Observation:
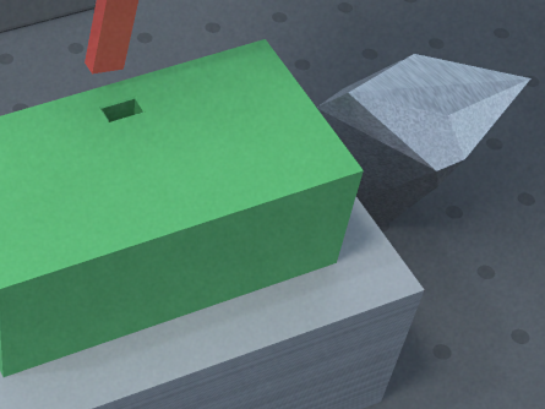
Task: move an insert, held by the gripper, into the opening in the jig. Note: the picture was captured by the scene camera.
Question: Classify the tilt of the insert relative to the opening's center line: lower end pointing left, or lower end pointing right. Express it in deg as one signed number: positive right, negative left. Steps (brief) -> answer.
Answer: Lower end at (104, 65)
10 mm back along its center line: (112, 25)
If it were straight, that would be at (105, 27)
The difference has a component of 6.7 px right
At about 5.03 px/mm, that's 6.7 / 5.03 = 1.3 mm
Its rear end leans asin(1.3 / 10) = 7° that way, so its lower end points left
Final answer: -7
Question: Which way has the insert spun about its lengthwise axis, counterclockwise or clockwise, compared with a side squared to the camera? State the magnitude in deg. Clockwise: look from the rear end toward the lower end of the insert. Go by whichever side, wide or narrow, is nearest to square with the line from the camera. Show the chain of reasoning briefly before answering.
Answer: Across its lower end, its midline runs from (88, 68) to (119, 63)
Square to the camera, that would run from (87, 62) to (121, 69)
So it's rolled about 32° counterclockwise
Final answer: 32 degrees counterclockwise
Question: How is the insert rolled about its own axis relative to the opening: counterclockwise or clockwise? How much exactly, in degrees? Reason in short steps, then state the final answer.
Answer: Across its lower end, its midline runs from (88, 68) to (119, 63)
Matched to the opening, that would run from (88, 68) to (119, 63)
So it's rolled about 0°
Final answer: 0 degrees
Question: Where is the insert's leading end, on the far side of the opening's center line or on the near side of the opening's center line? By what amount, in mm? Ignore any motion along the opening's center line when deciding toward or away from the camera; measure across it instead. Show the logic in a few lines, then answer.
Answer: Lower end at (104, 65), opening at (122, 109)
Gap along the axis ≈ 4.0 mm
Pushed straight in, it lands at (103, 80)
Its miss has a component of 27.5 px to the far side
Scale that way ≈ 3.43 px/mm
Offset = 27.5 / 3.43 = 8.0 mm
Final answer: 8.0 mm to the far side
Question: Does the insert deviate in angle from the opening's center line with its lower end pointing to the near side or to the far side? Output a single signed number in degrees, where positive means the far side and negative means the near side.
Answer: -6
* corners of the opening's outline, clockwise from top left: (101, 107), (135, 97), (143, 110), (109, 121)
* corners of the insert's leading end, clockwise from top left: (84, 62), (115, 58), (123, 69), (92, 74)
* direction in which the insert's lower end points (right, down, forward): [-0.16, 0.63, 0.76]
